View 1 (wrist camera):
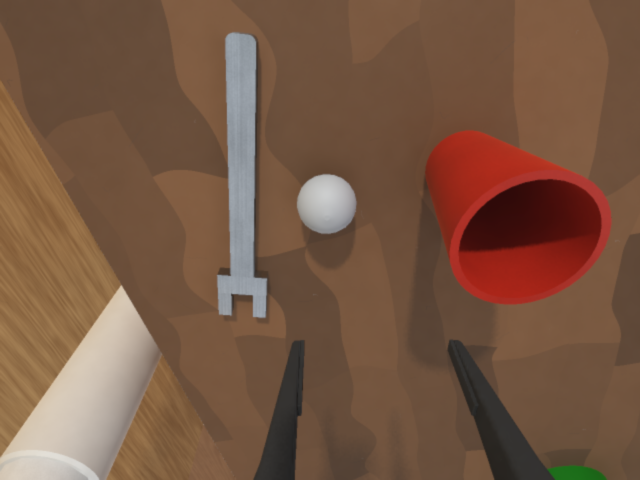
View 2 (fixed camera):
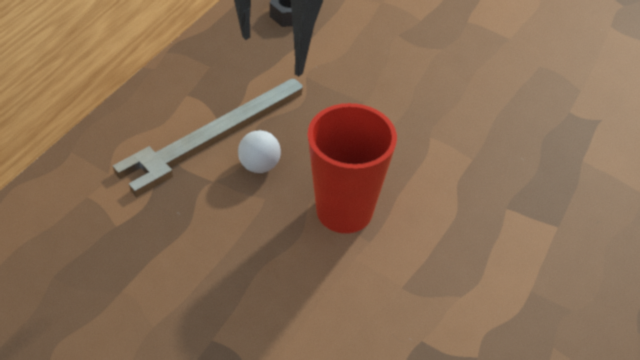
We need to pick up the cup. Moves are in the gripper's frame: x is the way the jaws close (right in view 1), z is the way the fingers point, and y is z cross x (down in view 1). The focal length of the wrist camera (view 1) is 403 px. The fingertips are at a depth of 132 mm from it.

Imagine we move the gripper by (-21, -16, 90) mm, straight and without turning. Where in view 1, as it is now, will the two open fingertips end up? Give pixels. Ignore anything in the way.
(267, 188) and (361, 188)

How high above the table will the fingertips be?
33 mm

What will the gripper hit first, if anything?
Nothing

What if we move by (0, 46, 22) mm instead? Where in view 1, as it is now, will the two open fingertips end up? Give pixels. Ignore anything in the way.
(308, 383) and (416, 383)

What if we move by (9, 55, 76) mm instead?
(327, 315) and (411, 315)
